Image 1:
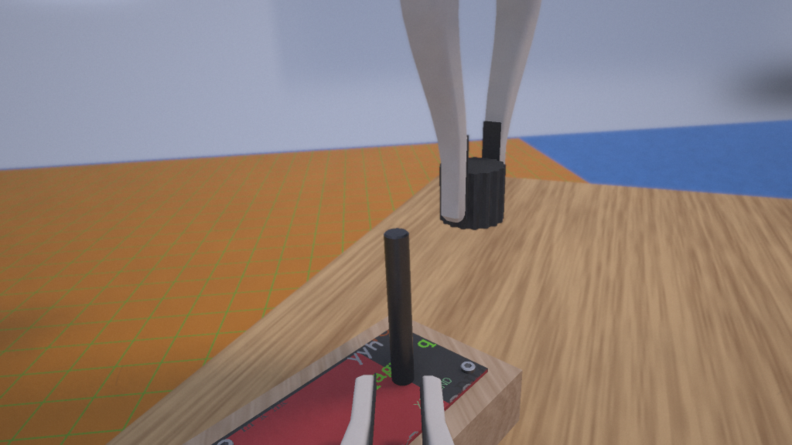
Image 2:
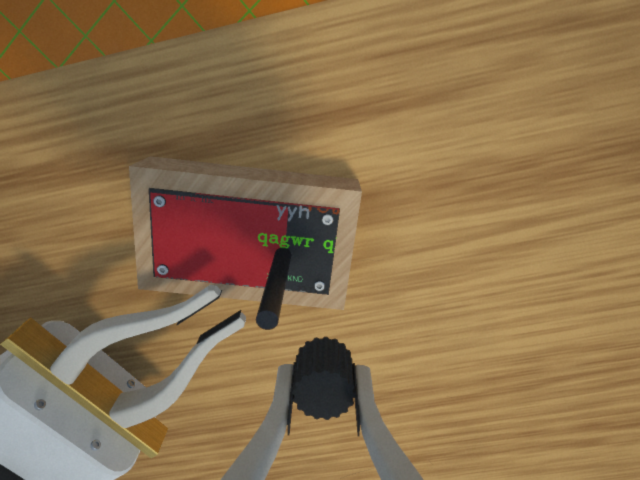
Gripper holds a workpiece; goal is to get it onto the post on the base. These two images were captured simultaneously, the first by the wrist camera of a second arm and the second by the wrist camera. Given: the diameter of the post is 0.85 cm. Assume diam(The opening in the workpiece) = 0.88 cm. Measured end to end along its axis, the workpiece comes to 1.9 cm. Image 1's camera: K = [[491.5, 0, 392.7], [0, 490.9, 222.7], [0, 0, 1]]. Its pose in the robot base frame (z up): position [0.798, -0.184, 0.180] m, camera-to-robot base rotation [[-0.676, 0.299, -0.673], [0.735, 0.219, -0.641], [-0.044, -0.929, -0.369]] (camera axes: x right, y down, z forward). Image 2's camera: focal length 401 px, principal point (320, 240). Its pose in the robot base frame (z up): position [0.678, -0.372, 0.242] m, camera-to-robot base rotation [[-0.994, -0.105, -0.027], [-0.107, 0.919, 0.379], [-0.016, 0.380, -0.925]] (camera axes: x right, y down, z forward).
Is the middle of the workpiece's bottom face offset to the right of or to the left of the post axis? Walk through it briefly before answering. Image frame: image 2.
Leading end at (324, 359), post at (266, 321)
Gap along the axis ≈ 1.1 mm
Pushed straight on, it lands at (324, 358)
Its miss has a component of 61.0 px to the right
Scale that way ≈ 2.66 px/mm
Offset = 61.0 / 2.66 = 22.9 mm
So: Right
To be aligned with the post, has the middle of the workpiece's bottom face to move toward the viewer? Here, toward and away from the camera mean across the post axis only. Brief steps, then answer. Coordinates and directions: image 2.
Image 2: leading end at (324, 359), post at (266, 321)
Image 1: leading end at (471, 218), post at (396, 232)
Let g be the gap along the axis, d the offset away from image 2's camera, and s the offset to the right in image 2
s ≈ 22.9 mm
In image 2 it looks 9.3 mm out along the axis: 0.57 g + 0.81 d - 0.11 s = 9.3
In image 1 it looks 3.7 mm out along the axis: 0.92 g - 0.27 d + 0.28 s = 3.7
Solving: g = 1.1 mm, d = 13.8 mm
So: Yes
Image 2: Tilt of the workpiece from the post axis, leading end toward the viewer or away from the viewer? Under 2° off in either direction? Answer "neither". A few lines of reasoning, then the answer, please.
Leading end at (324, 359)
10 mm back along its center line: (323, 378)
If it were straight, that would be at (323, 378)
The difference has a component of 0.0 px toward the viewer
At about 2.23 px/mm, that's 0.0 / 2.23 = 0.0 mm
Its back end leans asin(0.0 / 10) = 0° that way
So: neither
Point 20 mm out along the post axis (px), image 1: (393, 173)
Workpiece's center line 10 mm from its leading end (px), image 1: (471, 190)
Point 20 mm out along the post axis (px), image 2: (258, 356)
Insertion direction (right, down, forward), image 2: [0.02, -0.38, 0.92]
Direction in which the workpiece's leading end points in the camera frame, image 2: [0.02, -0.38, 0.92]
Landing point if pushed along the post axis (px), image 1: (471, 220)
